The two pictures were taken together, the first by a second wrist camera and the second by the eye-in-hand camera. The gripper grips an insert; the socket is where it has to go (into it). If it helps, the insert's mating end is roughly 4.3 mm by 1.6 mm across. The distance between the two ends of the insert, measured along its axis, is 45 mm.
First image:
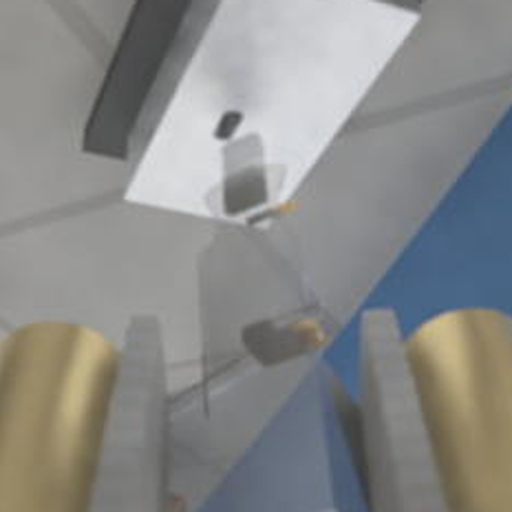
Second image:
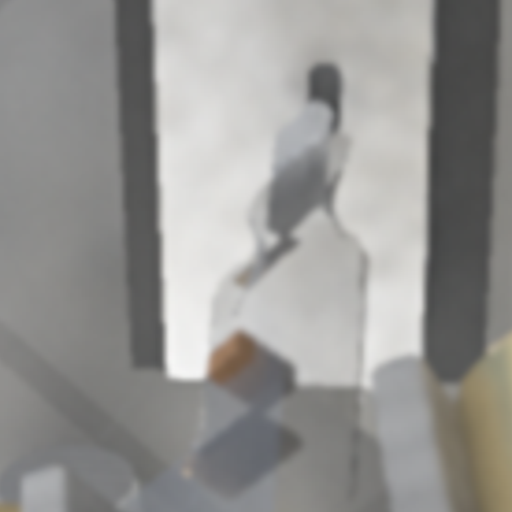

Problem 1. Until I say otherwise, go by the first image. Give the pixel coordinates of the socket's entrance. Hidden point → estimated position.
(227, 125)
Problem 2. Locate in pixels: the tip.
(241, 143)
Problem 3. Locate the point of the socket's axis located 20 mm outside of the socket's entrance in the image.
(228, 297)
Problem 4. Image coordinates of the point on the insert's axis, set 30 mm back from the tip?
(259, 385)
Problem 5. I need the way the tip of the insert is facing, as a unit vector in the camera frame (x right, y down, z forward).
[-0.06, -0.65, 0.76]
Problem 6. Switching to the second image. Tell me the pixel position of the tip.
(303, 125)
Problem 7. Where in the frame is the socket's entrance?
(325, 99)
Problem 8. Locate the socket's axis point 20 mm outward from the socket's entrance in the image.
(291, 227)
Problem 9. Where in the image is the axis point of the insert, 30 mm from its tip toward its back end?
(274, 472)
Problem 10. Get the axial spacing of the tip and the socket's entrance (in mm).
3 mm
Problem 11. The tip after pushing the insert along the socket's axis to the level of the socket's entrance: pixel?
(307, 110)
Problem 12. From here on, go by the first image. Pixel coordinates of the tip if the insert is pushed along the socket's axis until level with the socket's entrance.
(241, 123)
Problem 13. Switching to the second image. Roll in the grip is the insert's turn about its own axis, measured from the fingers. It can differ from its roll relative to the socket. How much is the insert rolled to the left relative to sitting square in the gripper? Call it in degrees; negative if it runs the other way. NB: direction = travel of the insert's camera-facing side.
+25
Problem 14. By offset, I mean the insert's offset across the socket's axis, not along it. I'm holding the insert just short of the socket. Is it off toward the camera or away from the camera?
It's off away from the camera.
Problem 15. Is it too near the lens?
No
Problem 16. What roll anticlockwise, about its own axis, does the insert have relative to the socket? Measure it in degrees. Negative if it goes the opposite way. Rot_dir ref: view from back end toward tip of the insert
-43
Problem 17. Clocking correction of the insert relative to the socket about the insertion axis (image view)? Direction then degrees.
CCW 43 deg
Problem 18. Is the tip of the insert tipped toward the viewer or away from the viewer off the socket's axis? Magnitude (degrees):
Toward, 12°
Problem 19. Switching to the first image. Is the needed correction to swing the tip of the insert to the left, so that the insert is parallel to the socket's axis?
No
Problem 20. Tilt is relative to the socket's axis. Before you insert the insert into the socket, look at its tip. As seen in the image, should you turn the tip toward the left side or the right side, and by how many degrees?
The right side, 2 degrees
